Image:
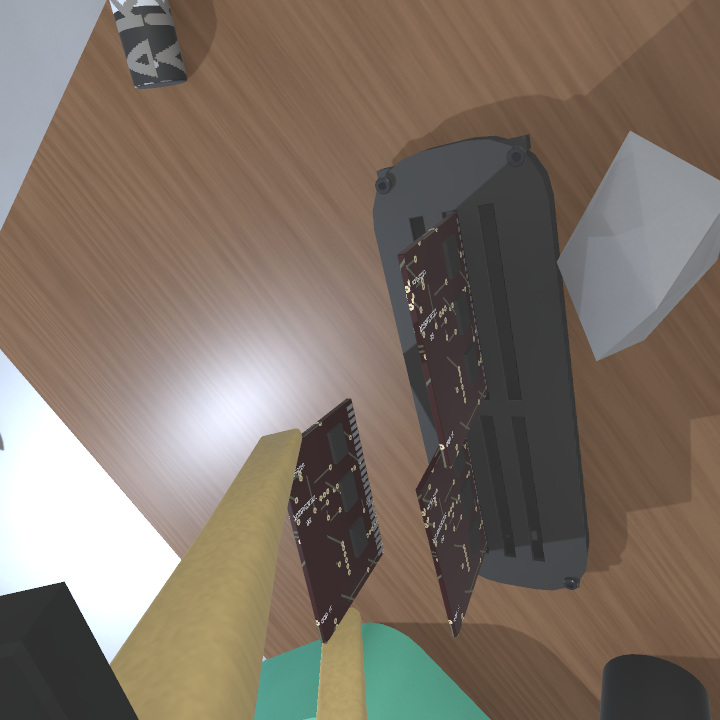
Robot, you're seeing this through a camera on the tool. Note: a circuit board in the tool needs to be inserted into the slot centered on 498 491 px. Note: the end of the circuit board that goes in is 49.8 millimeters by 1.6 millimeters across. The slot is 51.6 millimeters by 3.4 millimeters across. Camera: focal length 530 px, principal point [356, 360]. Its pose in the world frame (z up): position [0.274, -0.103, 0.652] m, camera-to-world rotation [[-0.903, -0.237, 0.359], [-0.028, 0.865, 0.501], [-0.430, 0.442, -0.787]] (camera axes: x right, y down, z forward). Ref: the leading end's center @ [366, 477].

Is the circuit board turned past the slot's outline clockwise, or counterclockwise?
counterclockwise
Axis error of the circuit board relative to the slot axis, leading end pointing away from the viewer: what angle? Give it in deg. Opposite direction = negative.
10
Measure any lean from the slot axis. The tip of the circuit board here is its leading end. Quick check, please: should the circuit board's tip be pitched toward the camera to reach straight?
Yes
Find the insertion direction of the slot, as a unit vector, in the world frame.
[0.00, 0.00, -1.00]
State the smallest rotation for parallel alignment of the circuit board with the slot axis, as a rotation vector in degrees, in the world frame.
[-11, 0, 0]
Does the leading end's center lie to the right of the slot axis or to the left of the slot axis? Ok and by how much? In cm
left, 3.6 cm
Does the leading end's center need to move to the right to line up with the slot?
yes
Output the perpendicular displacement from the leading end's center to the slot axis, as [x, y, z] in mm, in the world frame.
[-36.5, 2.1, 0.0]
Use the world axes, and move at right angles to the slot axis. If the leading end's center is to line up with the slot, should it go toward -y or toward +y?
+y
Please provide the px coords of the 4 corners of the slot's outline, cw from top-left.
[479, 416], [491, 416], [516, 558], [505, 556]
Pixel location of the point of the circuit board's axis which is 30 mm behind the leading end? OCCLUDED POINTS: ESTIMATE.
[317, 533]
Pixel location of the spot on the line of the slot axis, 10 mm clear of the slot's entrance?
[491, 513]
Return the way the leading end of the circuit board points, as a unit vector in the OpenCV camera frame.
[0.41, -0.27, 0.87]
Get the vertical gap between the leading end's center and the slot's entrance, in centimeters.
1.5 cm
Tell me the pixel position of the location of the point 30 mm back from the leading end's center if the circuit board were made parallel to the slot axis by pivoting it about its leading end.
[316, 550]
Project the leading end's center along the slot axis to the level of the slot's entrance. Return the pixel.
[385, 448]
